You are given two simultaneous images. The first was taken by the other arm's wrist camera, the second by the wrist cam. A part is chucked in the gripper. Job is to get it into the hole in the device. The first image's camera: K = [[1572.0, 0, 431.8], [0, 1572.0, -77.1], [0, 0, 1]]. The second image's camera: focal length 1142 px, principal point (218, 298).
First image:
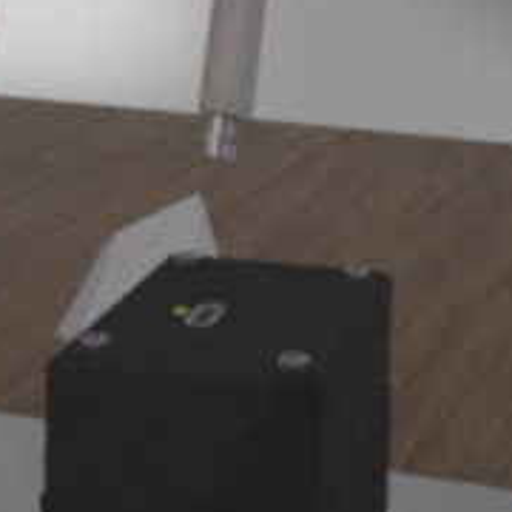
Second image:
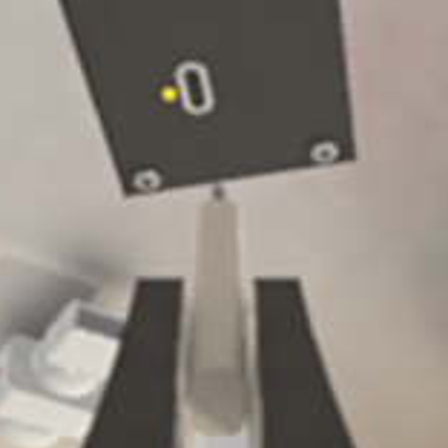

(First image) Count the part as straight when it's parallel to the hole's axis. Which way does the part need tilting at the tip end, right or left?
Right
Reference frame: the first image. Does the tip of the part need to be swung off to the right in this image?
Yes.
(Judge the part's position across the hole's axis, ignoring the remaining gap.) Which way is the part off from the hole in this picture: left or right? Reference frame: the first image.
right
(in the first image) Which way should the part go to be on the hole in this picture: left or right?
left
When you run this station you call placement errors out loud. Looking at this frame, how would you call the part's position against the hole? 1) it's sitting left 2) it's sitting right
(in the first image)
2
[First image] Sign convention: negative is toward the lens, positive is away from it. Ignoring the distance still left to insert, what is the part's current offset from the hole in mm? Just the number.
-2
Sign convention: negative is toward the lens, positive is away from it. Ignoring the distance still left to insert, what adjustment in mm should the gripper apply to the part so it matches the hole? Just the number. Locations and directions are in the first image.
2
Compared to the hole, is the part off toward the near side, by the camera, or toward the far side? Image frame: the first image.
Toward the near side, 2 mm.
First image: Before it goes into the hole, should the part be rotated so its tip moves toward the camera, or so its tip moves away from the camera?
It should be rotated so its tip moves away from the camera.
